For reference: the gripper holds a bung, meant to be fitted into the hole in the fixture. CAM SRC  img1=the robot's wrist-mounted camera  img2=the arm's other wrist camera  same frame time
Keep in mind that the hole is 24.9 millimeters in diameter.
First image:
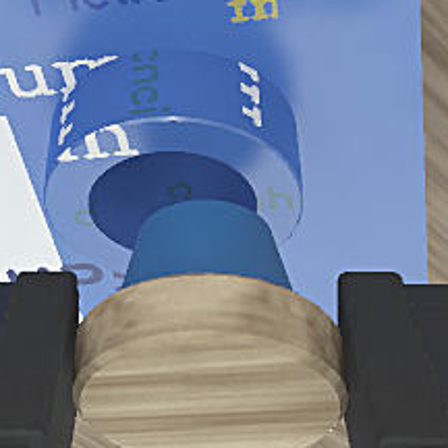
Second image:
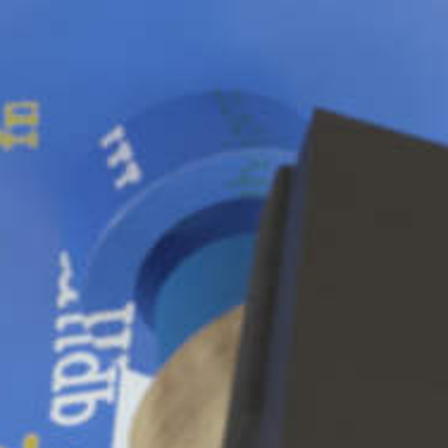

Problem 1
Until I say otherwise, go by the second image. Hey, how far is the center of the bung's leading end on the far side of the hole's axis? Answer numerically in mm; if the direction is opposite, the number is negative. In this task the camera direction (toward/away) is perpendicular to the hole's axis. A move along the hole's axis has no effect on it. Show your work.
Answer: The second image: leading end at x=231, y=296, hole at x=231, y=275
The first image: leading end at x=205, y=239, hole at x=172, y=207
Let g be the gap along the axis, d the offset away from the second image's camera, and s the offset to the right in the second image
s ≈ -0.9 mm
In the second image it looks 2.2 mm out along the axis: 0.72 g + 0.69 d = 2.2
In the first image it looks 4.6 mm across the axis (right is positive): -0.82 d + 0.57 s = 4.6
Solving: g = 9.0 mm, d = -6.2 mm
Answer: -6.2
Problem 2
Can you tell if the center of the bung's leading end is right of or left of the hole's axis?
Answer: Left
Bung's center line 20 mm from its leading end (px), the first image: x=207, y=372
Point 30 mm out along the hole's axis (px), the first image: x=170, y=392
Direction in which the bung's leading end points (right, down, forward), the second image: [-0.36, -0.53, 0.77]
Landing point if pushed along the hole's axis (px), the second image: x=209, y=245
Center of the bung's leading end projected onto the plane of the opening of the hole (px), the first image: x=204, y=188
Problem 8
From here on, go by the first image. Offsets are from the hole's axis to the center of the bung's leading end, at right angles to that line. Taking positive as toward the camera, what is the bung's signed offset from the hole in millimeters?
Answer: +4.3 mm
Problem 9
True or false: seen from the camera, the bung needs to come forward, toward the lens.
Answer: False
